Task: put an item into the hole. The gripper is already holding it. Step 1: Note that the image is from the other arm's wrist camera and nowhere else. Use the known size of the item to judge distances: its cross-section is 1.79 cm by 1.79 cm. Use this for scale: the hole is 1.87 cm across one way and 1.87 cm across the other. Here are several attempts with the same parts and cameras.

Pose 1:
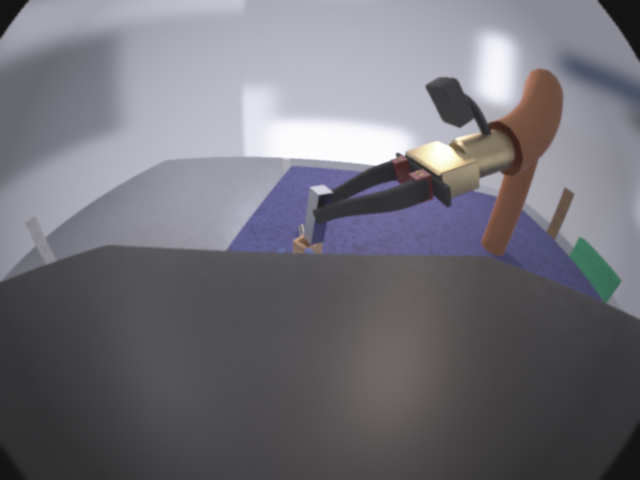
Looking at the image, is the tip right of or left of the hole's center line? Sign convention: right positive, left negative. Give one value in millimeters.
6.8
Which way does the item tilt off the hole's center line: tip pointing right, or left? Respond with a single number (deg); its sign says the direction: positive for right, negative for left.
-5
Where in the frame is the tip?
[313, 239]
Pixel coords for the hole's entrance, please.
[307, 240]
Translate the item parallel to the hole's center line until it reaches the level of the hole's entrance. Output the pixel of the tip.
[313, 244]
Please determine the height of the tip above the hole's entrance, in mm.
7.2 mm

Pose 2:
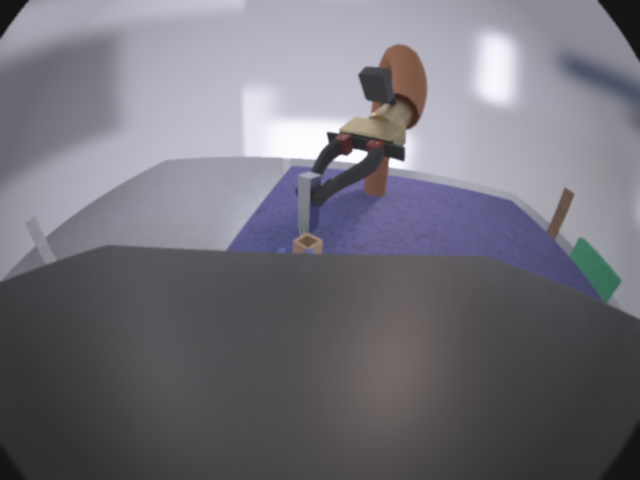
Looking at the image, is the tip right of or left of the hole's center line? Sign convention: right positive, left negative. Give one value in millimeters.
0.0
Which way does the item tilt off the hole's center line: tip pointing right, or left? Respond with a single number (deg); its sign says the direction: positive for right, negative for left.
0
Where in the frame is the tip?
[308, 228]
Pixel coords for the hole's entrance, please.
[307, 240]
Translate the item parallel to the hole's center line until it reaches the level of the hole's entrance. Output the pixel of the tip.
[307, 240]
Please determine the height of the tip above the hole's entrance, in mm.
18.2 mm

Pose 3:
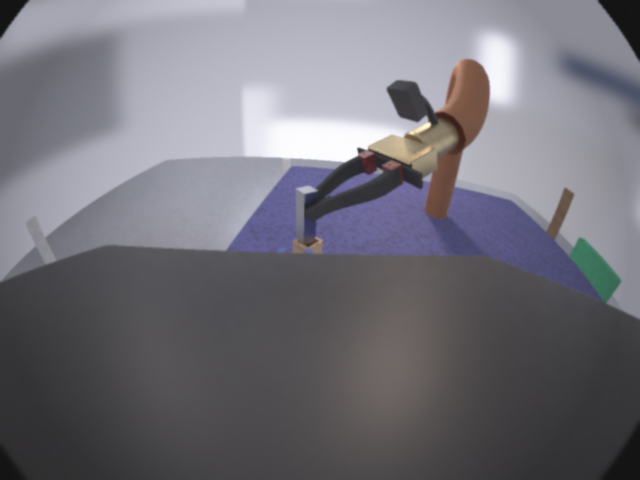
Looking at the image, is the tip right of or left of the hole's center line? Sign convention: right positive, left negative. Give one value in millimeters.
-2.7
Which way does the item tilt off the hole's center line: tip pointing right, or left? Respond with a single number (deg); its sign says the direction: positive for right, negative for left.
0
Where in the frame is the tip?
[305, 239]
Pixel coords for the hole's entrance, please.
[307, 240]
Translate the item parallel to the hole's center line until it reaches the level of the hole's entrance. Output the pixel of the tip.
[305, 239]
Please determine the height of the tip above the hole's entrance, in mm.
0.2 mm

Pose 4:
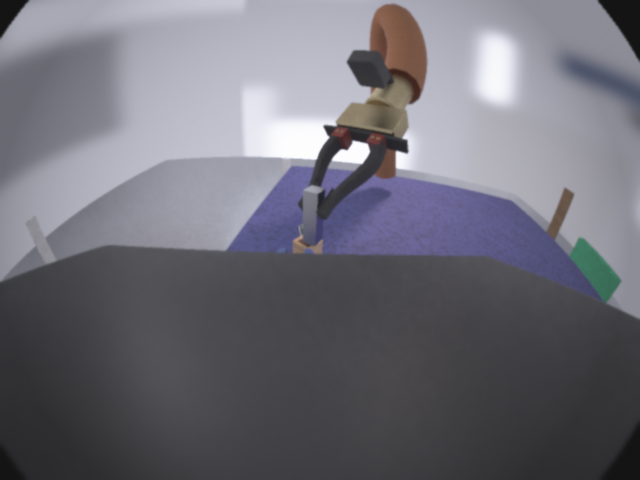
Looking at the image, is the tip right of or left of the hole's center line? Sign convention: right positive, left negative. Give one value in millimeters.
5.7
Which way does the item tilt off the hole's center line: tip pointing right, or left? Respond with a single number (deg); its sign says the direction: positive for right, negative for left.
0
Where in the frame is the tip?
[312, 240]
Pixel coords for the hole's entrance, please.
[307, 240]
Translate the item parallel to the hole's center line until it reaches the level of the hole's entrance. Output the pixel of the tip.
[312, 243]
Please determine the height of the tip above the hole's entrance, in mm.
3.7 mm

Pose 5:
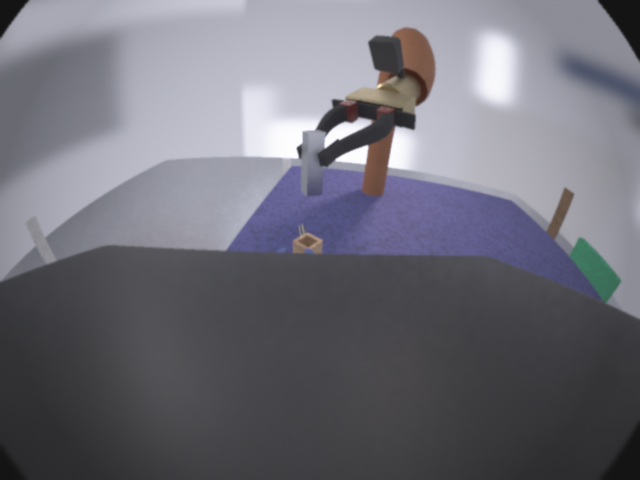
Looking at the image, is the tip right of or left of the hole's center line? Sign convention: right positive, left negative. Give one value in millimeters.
2.4
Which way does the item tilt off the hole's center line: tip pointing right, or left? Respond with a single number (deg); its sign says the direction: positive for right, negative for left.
0
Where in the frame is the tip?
[311, 192]
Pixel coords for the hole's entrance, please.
[307, 240]
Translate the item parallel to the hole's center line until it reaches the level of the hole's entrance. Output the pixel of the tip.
[309, 243]
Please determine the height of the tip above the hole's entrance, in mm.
66.9 mm

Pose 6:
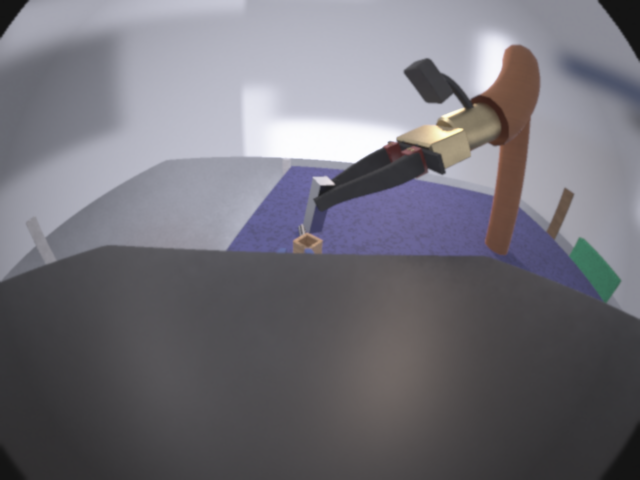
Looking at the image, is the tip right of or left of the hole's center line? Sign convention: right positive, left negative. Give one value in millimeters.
5.0
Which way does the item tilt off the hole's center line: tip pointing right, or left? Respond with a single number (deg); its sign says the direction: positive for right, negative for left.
-9
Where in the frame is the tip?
[312, 228]
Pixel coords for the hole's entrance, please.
[307, 240]
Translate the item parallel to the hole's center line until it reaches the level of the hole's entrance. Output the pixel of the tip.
[311, 238]
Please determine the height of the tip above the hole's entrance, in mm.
14.5 mm

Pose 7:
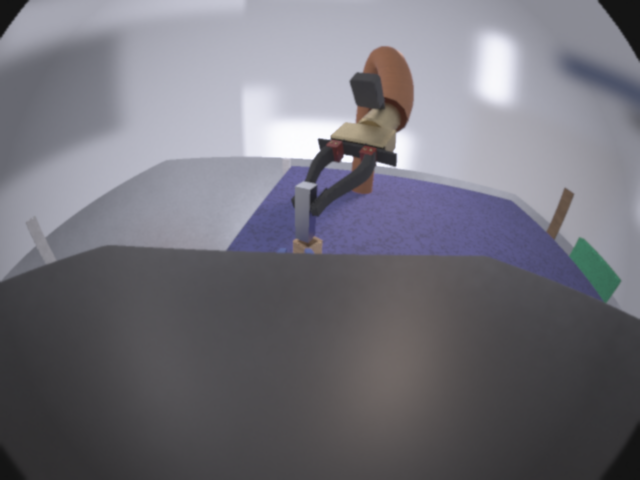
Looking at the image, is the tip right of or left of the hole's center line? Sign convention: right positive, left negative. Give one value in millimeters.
-3.2
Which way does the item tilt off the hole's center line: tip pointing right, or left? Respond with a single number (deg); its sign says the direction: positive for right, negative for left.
0
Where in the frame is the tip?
[305, 237]
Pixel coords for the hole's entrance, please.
[307, 240]
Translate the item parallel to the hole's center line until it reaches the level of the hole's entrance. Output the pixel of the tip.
[305, 242]
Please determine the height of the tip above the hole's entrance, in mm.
7.6 mm
